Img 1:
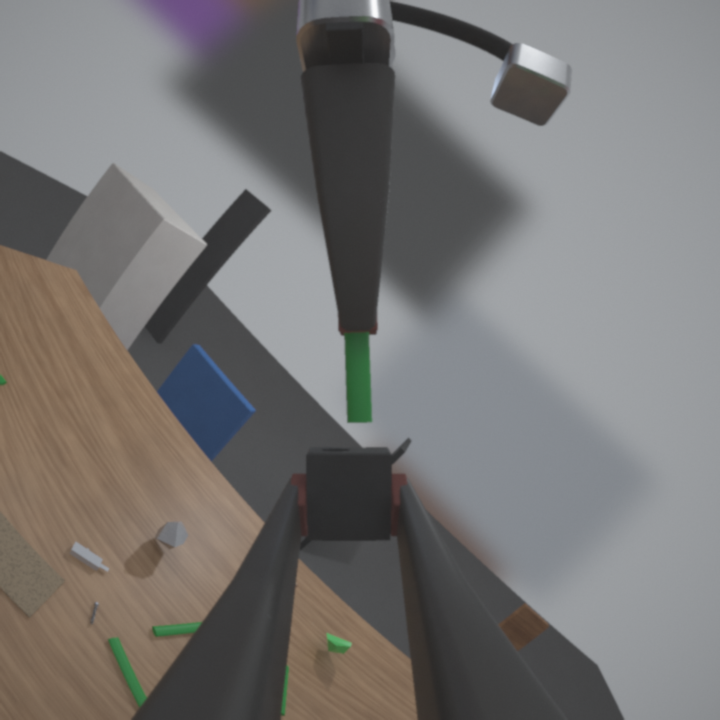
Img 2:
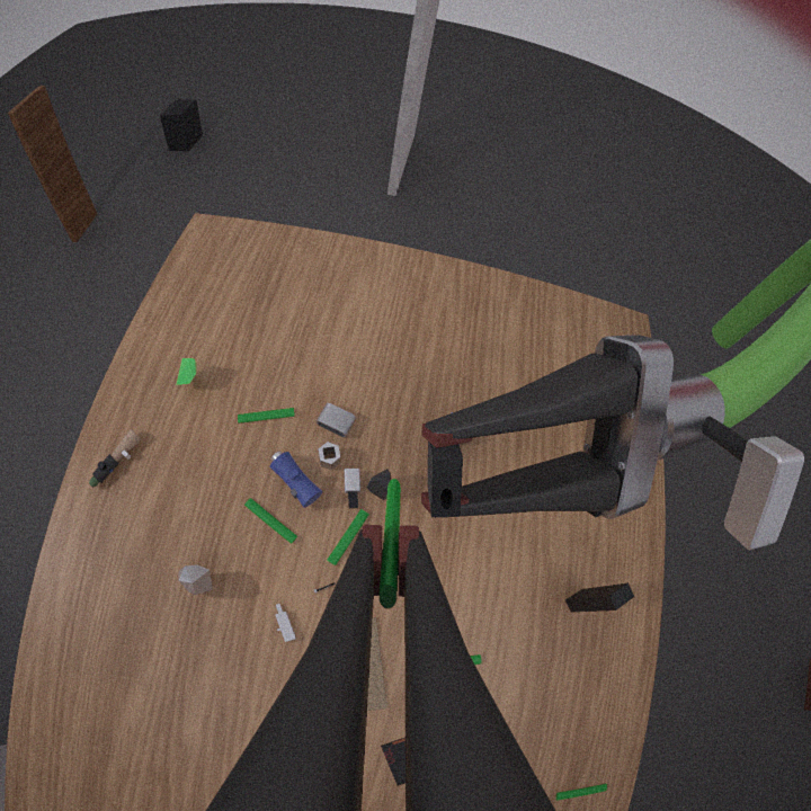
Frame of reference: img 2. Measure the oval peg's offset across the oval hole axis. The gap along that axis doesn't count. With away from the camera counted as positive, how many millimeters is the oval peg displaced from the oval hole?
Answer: -12 mm

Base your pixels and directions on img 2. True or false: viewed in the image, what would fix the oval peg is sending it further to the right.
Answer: True

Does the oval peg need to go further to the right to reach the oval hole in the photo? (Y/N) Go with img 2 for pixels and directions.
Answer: Y

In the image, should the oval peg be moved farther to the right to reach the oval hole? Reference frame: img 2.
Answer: Yes

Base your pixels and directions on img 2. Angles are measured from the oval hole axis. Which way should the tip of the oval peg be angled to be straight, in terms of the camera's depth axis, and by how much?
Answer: Away from the camera, 1.8°
